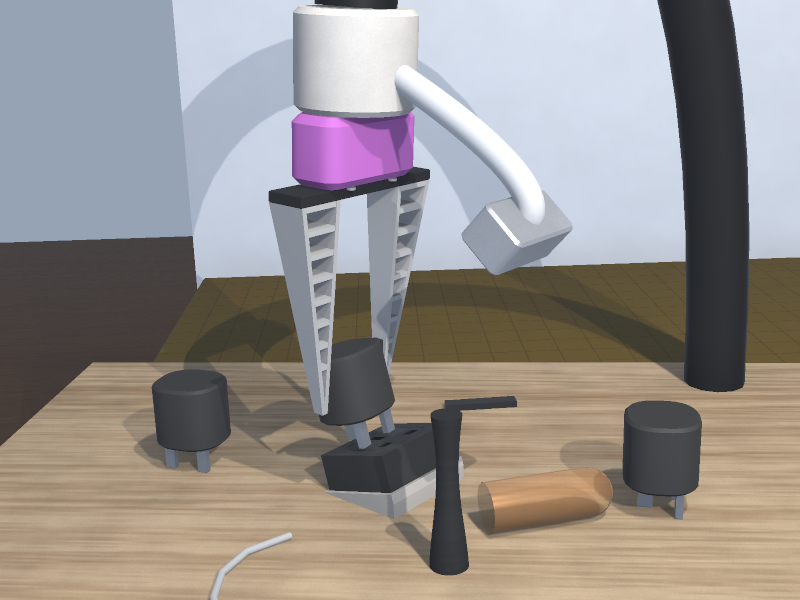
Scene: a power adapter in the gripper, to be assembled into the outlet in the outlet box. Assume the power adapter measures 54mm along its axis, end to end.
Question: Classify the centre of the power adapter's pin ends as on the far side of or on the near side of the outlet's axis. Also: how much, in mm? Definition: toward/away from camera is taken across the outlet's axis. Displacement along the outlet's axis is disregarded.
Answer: Can't tell exactly from this view: probably between 8 mm to the near side and 3 mm to the far side. I'd look again from closer, or from another side.
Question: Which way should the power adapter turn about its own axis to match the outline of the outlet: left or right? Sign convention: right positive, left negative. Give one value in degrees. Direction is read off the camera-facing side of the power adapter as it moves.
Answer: -2
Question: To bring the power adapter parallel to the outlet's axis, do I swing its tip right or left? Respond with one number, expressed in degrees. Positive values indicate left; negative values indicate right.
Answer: 1
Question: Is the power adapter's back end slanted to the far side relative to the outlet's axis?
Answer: No
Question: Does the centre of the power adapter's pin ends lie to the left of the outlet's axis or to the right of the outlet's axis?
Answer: Left
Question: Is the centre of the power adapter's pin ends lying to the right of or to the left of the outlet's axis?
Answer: Left
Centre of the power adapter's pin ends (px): [365, 438]
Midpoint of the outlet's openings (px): [386, 438]
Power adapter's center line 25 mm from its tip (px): [354, 397]
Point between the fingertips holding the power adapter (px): [351, 398]
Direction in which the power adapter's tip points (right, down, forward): [0.23, 0.95, 0.18]
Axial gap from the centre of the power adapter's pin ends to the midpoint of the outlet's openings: 3 mm
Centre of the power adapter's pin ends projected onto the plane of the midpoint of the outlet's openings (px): [366, 444]
